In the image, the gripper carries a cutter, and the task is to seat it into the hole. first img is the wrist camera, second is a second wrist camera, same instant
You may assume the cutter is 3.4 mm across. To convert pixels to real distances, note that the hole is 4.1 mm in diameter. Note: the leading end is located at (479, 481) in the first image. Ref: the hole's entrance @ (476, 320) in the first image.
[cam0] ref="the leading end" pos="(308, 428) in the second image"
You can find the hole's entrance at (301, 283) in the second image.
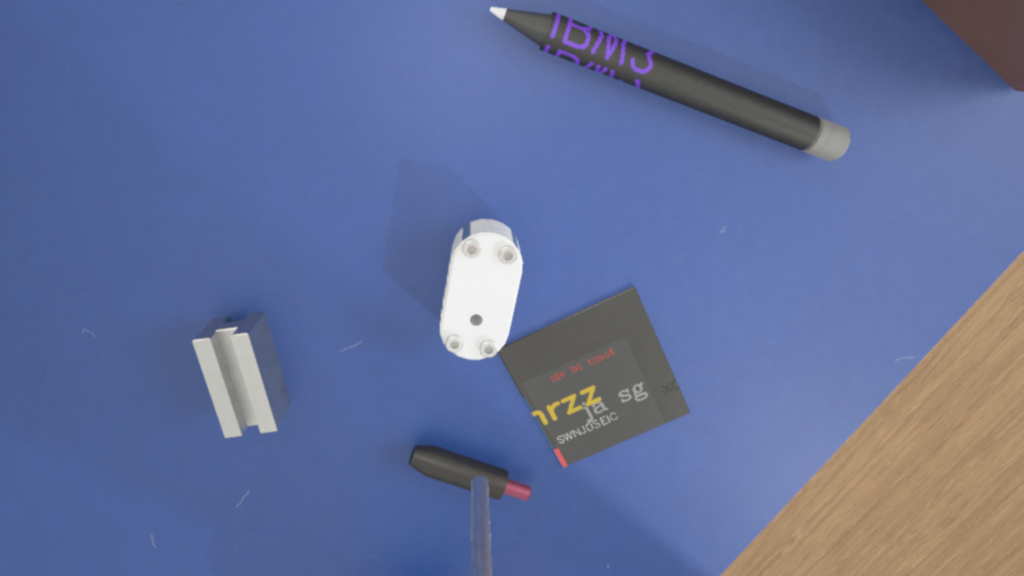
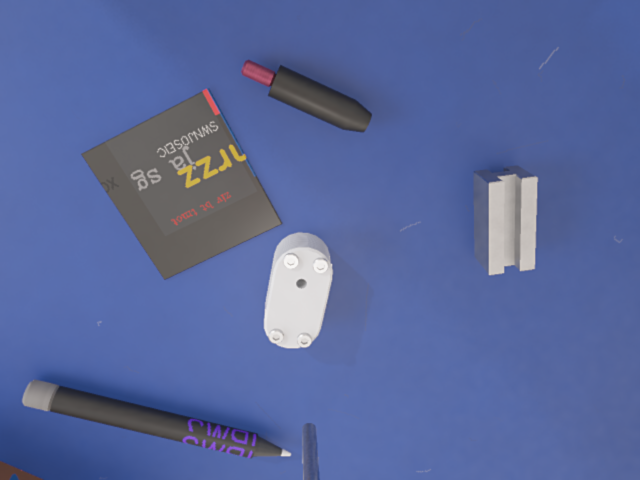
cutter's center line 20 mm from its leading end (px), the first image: (481, 565)
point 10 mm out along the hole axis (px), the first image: (476, 334)
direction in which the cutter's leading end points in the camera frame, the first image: [-0.06, -0.44, 0.90]
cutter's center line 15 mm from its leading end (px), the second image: (311, 472)
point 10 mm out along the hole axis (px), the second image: (302, 296)
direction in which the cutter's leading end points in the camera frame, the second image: [-0.05, -0.29, 0.95]
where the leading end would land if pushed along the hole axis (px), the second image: (300, 283)
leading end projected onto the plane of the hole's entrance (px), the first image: (476, 320)
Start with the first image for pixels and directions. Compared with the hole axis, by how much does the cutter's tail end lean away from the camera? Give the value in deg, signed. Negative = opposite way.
4
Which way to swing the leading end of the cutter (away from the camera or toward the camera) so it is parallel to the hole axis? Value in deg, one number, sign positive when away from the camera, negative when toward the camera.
4
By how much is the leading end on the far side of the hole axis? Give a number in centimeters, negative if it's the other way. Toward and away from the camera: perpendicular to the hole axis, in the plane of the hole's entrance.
0.0
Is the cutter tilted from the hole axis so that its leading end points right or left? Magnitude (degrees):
0°
